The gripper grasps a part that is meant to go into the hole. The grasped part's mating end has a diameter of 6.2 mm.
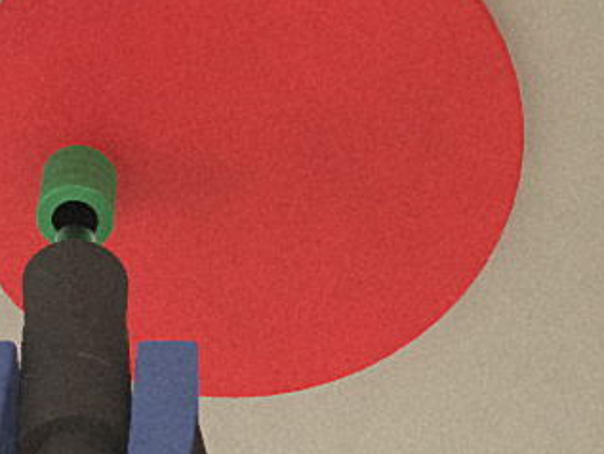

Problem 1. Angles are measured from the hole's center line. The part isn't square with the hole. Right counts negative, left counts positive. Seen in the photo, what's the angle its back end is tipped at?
-3.2°
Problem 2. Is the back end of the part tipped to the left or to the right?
right
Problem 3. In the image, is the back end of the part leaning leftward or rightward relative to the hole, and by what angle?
Rightward, 3.2°
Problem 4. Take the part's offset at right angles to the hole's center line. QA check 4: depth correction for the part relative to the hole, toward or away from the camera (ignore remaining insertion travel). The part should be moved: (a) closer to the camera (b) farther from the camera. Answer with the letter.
a
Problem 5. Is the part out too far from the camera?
Yes
